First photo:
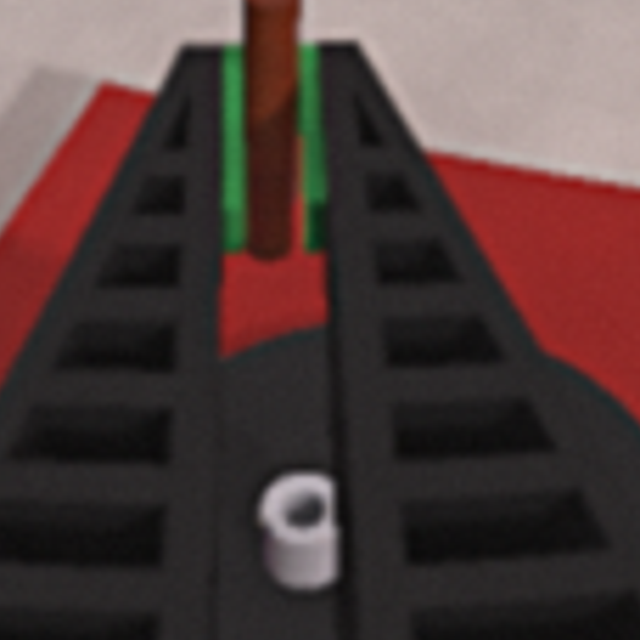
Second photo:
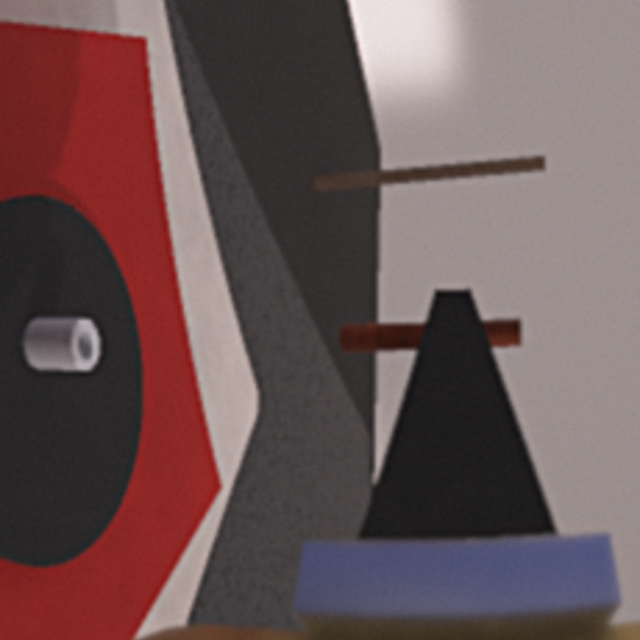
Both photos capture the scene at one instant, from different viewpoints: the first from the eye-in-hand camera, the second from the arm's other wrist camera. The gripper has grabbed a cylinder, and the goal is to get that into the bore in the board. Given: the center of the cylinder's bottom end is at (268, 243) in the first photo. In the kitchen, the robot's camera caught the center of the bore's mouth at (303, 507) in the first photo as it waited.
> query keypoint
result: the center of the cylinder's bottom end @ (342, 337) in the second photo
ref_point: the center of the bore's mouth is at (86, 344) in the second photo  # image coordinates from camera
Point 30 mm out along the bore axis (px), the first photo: (301, 402)
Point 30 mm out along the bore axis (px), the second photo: (191, 345)
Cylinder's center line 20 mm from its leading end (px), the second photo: (434, 335)
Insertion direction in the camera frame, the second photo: [-0.99, 0.09, 0.11]
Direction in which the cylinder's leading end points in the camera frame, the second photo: [-0.99, 0.05, 0.09]
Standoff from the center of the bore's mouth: 67.3 mm
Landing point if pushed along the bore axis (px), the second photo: (78, 341)
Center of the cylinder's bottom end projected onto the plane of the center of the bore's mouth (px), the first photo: (282, 521)
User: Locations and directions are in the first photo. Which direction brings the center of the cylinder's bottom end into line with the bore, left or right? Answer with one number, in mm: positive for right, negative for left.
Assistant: 3.3
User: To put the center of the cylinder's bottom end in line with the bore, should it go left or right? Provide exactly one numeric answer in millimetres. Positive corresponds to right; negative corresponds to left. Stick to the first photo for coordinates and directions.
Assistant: 3.3
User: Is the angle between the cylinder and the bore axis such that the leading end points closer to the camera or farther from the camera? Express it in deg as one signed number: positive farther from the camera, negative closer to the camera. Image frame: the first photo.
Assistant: 0
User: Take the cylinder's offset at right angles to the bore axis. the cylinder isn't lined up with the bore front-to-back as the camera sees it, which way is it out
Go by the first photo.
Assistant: forward, toward the camera
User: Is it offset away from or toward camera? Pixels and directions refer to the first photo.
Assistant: Toward
